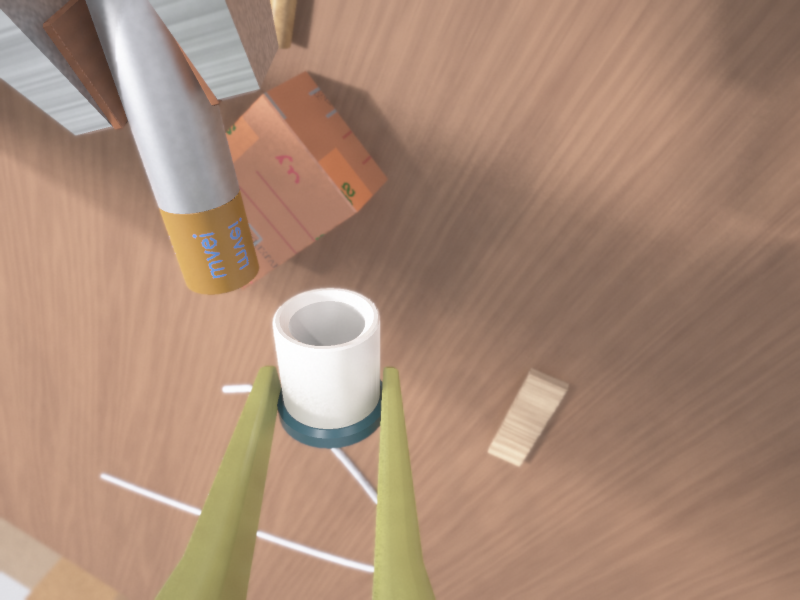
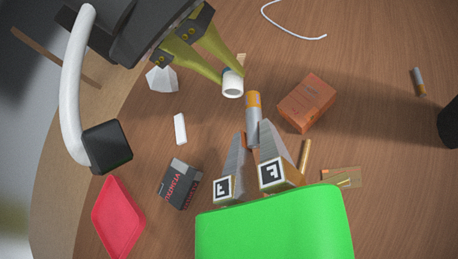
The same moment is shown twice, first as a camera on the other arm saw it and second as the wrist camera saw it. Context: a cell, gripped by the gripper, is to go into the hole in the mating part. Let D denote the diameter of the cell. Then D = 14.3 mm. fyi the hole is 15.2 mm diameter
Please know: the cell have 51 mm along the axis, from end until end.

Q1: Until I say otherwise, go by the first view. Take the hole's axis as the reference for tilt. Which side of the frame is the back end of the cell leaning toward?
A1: Left
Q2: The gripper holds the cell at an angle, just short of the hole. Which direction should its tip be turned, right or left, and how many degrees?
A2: Left, 5 degrees
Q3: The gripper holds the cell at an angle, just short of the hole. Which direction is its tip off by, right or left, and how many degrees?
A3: Right, 5 degrees
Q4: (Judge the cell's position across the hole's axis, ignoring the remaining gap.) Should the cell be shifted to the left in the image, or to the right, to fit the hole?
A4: It should be shifted to the right.
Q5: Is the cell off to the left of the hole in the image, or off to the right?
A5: It's off to the left.
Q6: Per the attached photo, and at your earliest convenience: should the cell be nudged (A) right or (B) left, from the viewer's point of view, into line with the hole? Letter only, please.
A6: A
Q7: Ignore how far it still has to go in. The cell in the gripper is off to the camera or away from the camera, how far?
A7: Away from the camera, 9.6 mm.
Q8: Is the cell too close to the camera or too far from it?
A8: Too far
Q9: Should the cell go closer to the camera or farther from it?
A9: Closer
